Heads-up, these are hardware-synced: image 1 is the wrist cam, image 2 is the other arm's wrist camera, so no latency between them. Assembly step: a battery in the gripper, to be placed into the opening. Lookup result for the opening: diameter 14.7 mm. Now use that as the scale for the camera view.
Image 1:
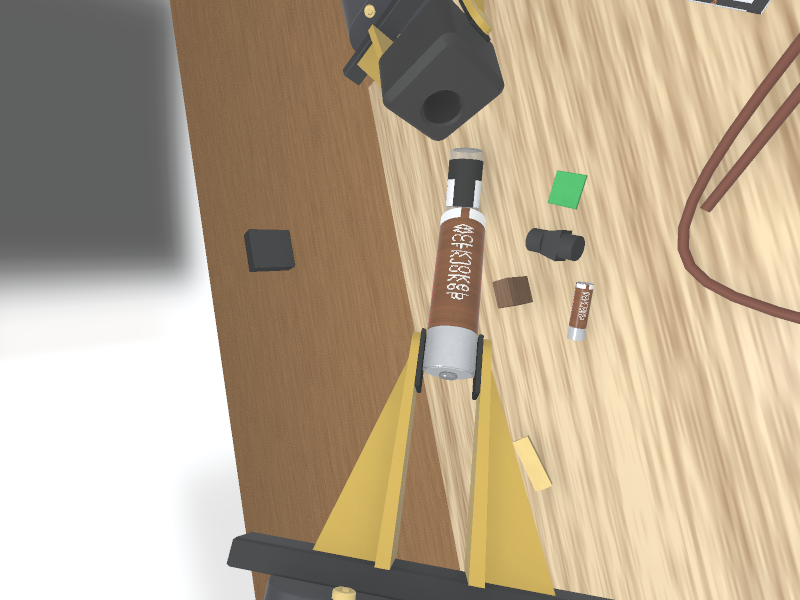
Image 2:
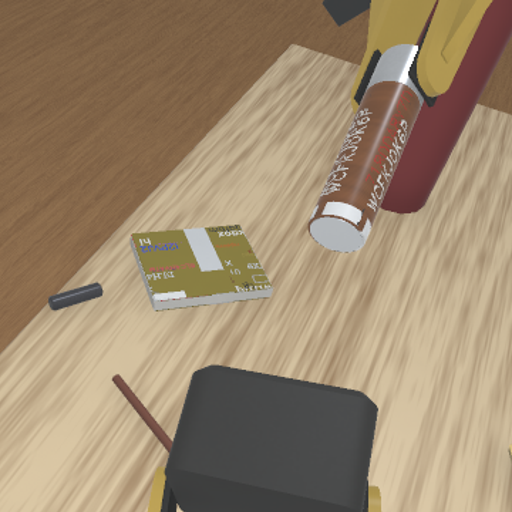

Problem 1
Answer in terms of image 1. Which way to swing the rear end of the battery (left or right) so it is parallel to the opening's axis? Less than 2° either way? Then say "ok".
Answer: right

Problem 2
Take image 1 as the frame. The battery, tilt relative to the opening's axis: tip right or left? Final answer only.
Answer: right
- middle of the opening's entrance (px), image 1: (442, 109)
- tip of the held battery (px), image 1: (463, 219)
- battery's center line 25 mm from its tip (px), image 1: (456, 290)
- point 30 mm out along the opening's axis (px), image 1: (454, 173)
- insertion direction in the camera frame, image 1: [-0.10, -0.91, 0.40]
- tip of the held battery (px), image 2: (335, 235)
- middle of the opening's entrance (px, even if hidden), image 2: (296, 418)
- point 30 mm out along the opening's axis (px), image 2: (321, 300)
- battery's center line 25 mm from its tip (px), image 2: (371, 149)
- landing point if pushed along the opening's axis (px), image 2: (297, 418)
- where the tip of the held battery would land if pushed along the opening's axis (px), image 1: (442, 109)

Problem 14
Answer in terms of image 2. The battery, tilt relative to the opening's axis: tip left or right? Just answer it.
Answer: left
